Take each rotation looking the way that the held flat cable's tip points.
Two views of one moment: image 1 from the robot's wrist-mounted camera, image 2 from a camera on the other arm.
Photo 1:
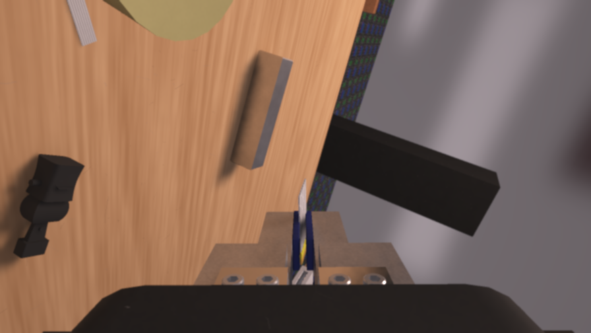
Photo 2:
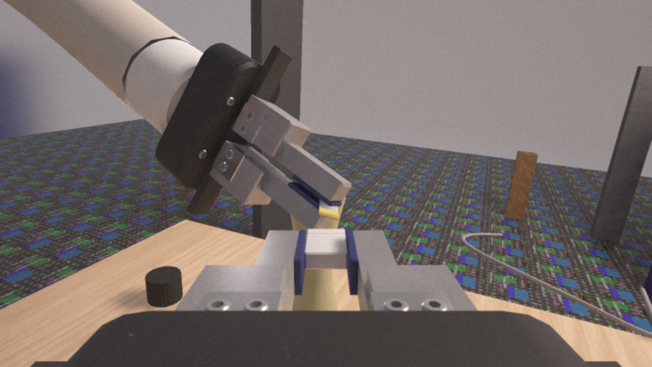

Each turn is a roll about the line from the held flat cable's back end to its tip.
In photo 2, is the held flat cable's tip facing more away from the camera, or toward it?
Toward

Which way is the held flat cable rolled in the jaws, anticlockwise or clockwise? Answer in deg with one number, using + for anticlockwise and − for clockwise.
-15.0
